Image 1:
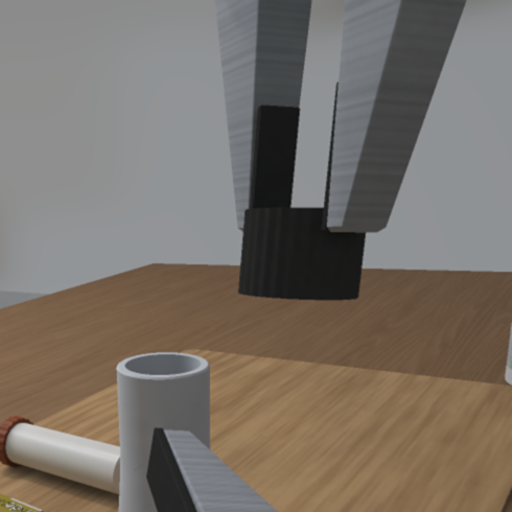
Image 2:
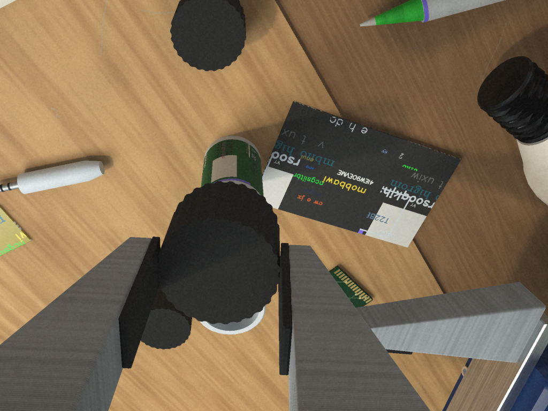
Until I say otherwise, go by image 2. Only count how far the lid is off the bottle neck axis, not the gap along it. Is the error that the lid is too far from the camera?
No
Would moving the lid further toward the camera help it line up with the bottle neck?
No
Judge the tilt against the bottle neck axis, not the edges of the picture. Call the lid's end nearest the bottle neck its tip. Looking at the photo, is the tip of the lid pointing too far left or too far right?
It's pointing too far right.
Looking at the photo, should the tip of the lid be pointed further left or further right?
It should be pointed further left.
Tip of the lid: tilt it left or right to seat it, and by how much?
Left by 4°
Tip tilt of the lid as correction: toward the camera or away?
As correction, the tip should be tilted 7° toward the camera.
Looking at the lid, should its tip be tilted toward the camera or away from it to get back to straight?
toward
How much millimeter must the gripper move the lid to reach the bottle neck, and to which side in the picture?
1.8 mm to the right
